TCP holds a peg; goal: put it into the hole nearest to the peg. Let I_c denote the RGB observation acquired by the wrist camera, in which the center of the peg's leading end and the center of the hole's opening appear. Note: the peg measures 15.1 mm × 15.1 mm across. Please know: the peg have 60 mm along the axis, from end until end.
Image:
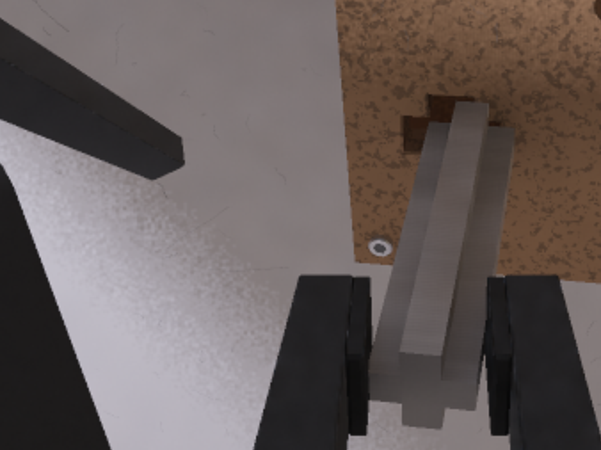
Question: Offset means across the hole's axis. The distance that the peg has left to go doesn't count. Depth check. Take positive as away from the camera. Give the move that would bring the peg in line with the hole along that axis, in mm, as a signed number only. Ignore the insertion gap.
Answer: +1.1
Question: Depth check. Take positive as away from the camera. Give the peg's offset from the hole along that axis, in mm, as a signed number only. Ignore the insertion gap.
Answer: -1.1
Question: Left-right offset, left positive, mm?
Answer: -3.7 mm
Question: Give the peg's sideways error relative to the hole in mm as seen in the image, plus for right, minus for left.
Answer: +3.7 mm
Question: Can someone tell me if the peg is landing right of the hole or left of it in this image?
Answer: It's landing right of it.
